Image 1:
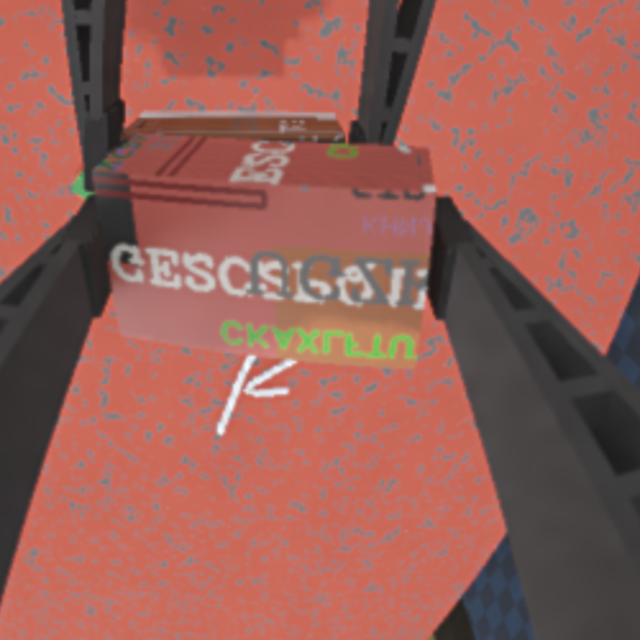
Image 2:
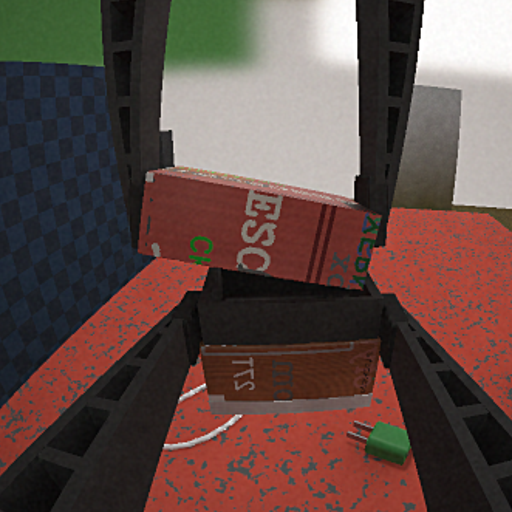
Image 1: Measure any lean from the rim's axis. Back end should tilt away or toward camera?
toward
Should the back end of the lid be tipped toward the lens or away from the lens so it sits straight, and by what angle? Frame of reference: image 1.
Toward the lens, 8.2°
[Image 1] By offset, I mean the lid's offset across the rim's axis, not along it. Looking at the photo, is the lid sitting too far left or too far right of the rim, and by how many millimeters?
Too far right, 12 mm
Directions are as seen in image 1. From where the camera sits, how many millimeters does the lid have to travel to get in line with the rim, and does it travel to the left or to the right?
12 mm, to the left
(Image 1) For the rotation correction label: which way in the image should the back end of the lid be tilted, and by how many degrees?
Right, 10.8°
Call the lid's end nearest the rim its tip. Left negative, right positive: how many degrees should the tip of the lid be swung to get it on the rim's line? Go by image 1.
-10.8°
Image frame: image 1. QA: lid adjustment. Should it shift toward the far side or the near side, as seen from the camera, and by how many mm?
Far side, 5 mm
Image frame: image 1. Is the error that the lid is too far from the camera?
No
